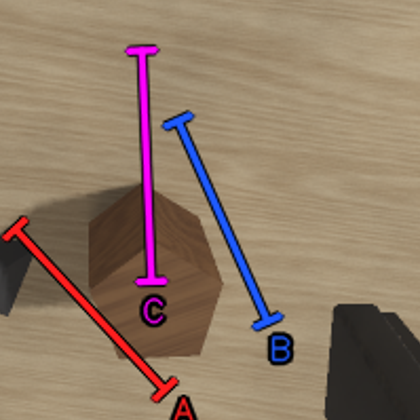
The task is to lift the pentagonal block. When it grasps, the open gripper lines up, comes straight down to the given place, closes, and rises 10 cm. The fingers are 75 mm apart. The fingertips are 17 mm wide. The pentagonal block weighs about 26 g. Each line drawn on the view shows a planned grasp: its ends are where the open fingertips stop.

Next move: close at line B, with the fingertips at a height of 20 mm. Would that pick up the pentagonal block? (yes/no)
no
